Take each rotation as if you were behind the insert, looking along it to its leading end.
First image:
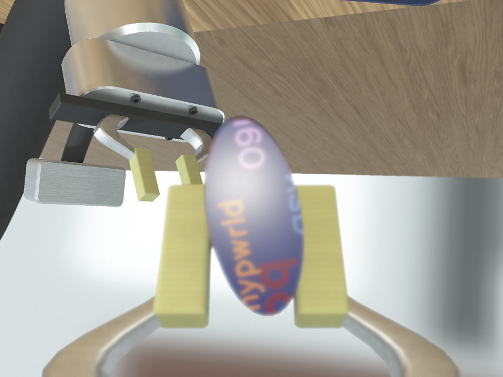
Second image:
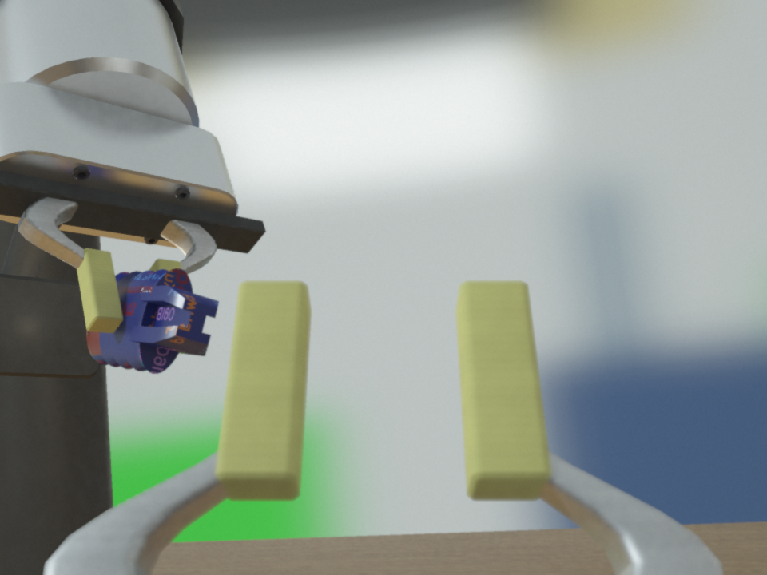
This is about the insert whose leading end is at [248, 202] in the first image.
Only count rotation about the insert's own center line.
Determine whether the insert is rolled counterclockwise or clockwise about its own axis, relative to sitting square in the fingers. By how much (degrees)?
counterclockwise, 10 degrees
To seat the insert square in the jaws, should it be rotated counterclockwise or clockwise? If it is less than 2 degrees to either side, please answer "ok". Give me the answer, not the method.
clockwise
